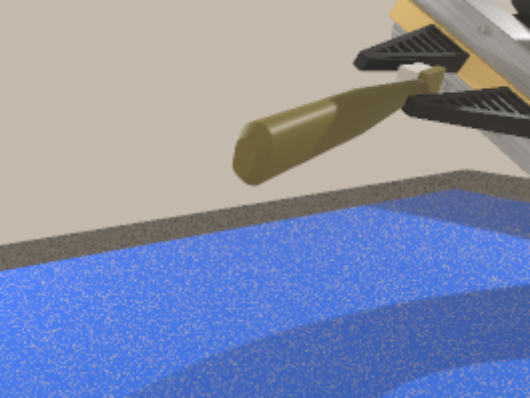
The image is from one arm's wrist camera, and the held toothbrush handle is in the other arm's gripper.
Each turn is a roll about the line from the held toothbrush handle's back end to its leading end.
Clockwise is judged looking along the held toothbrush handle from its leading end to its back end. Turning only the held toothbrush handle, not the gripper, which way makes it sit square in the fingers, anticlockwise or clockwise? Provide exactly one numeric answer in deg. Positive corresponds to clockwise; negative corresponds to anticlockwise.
18
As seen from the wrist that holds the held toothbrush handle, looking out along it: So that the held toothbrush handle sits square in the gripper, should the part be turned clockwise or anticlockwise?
Anticlockwise
